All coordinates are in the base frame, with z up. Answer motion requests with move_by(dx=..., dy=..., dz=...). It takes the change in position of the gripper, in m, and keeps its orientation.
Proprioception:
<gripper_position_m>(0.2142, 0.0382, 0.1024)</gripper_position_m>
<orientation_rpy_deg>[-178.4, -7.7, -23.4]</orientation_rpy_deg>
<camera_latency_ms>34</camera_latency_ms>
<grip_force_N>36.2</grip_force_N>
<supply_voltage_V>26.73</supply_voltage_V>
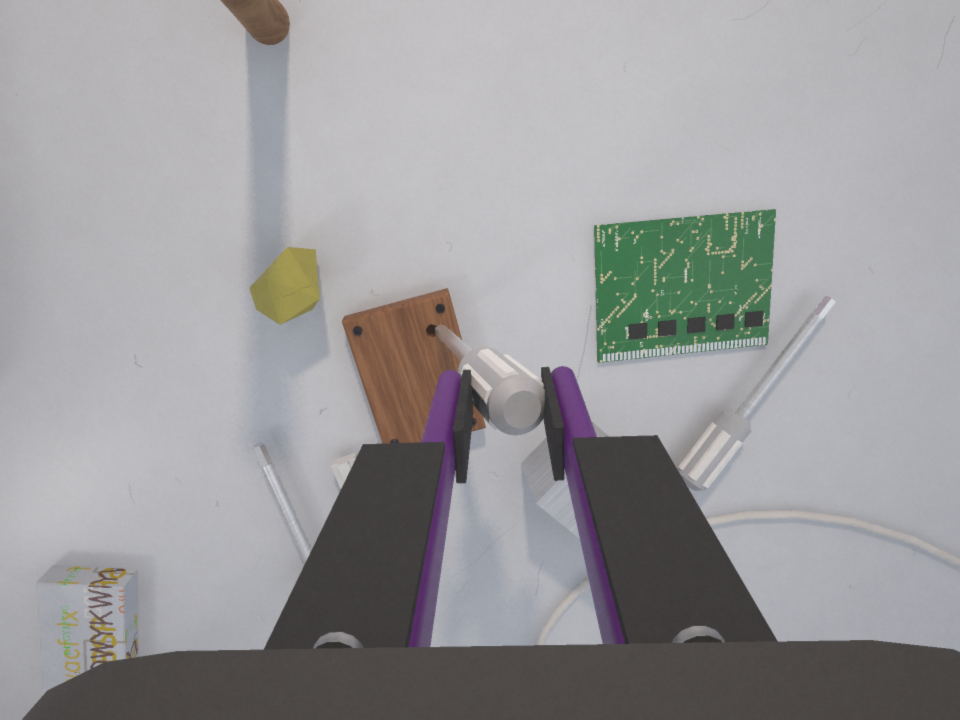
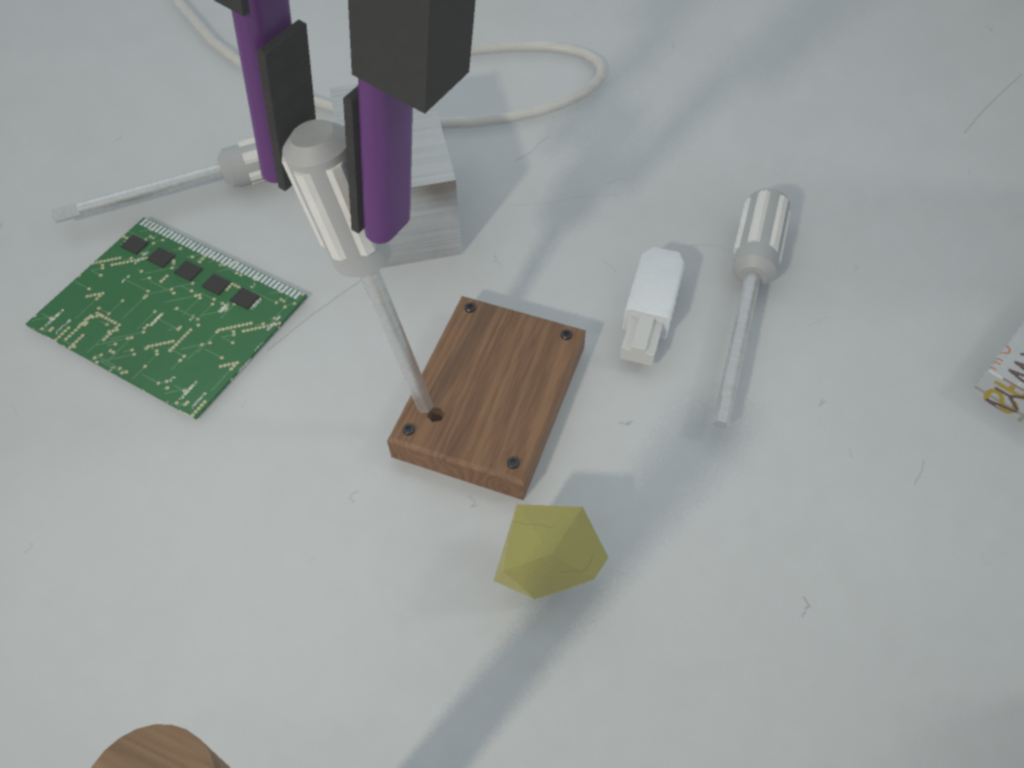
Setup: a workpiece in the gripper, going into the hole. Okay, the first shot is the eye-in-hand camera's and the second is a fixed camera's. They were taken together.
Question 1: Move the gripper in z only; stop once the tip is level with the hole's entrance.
move_by(dx=0.0000, dy=0.0000, dz=-0.0020)
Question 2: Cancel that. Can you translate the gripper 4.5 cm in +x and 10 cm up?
move_by(dx=0.0450, dy=0.0000, dz=0.1000)
